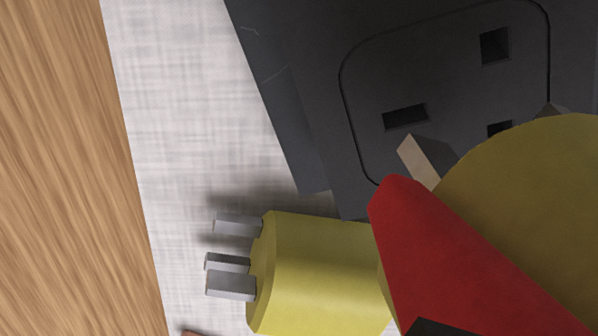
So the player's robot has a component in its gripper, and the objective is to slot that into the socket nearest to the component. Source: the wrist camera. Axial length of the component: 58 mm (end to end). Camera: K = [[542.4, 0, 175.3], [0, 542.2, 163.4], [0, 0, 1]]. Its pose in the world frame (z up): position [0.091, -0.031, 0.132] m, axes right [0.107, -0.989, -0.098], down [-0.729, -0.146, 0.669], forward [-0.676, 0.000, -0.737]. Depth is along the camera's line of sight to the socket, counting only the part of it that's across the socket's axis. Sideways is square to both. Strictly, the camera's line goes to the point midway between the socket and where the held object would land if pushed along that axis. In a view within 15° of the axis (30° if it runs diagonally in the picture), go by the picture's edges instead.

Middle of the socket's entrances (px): [445, 107]
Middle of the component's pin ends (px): [456, 154]
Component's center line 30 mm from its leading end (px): [559, 292]
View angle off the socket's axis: 40°
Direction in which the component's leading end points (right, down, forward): [-0.06, -0.63, 0.77]
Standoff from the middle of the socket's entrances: 15.8 mm
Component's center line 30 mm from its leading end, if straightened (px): [518, 299]
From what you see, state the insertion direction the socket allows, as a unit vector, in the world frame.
[0.00, 0.00, -1.00]
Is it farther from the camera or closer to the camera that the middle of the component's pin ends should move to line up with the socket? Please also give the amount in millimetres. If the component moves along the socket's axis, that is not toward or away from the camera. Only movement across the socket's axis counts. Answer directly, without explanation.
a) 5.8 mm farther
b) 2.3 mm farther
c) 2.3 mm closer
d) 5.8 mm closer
b
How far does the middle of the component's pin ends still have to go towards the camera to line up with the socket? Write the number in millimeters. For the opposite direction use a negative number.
-2.3
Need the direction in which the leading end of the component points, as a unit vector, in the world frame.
[-0.07, 0.15, -0.99]
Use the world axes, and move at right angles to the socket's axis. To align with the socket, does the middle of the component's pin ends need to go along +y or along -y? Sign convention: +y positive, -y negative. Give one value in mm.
-2.6
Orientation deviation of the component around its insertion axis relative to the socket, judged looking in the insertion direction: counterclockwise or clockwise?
clockwise
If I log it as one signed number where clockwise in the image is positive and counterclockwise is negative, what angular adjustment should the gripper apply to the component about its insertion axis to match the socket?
-43°
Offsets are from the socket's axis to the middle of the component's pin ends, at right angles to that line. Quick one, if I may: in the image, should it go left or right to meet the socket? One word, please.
right
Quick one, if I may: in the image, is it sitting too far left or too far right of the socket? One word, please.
left
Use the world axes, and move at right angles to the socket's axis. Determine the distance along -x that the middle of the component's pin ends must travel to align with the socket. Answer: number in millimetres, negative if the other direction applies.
0.7
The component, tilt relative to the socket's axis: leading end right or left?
Left
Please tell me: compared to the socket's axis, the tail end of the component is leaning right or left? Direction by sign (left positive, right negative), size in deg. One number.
-9
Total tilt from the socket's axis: 10°
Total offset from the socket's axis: 2.7 mm
